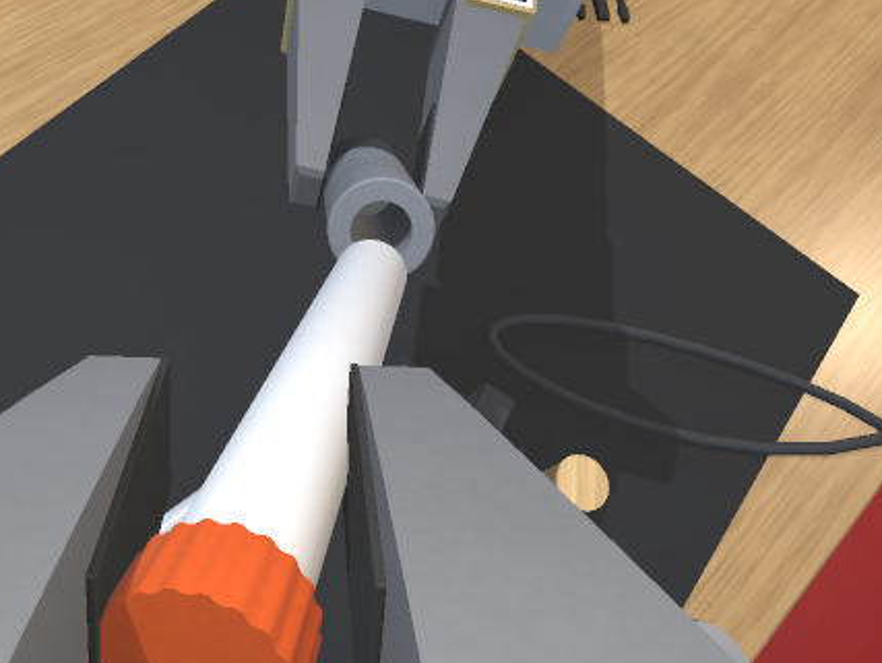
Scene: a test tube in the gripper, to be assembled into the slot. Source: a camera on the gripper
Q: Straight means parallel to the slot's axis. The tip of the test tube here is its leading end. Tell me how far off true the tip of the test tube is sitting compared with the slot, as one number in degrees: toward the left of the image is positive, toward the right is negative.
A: -12°

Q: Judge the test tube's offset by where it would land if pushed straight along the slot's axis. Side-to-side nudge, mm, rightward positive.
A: 3.7 mm

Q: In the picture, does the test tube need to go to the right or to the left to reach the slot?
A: It needs to go to the right.

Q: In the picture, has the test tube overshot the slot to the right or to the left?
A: It has overshot to the left.
